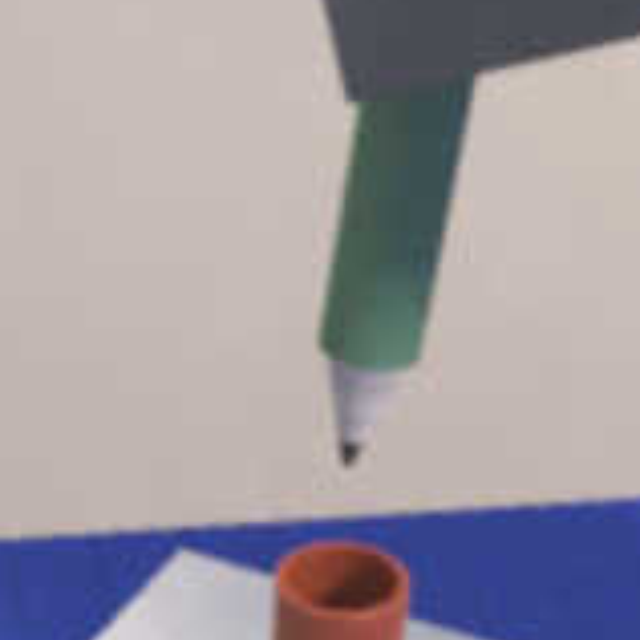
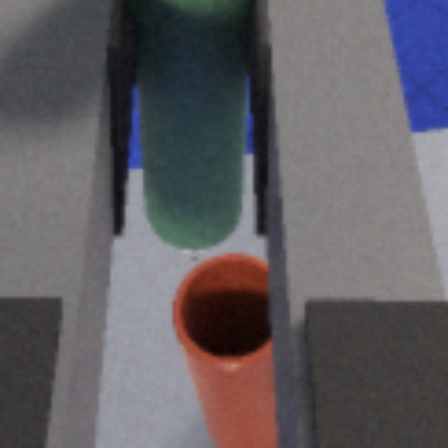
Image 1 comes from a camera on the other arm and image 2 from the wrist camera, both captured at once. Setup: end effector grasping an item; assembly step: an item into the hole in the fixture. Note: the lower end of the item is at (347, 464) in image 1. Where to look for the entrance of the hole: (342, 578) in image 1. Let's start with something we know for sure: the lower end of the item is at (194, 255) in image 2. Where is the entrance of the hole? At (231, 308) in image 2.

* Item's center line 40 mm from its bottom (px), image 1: (406, 145)
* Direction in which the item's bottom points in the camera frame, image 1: [-0.12, 0.81, 0.57]
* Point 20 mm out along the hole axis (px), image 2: (214, 244)
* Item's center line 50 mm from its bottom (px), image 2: (192, 64)
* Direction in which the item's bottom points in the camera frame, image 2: [0.01, 0.63, 0.78]
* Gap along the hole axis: 19.0 mm
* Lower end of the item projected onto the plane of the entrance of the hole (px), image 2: (211, 315)
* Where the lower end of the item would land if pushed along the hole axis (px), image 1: (337, 591)
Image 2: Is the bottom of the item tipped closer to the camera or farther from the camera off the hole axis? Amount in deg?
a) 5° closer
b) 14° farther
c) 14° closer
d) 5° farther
d
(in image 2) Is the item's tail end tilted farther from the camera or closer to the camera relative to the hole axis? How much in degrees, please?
Closer, 5°
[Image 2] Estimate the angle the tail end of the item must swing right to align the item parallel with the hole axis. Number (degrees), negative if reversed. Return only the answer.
-6
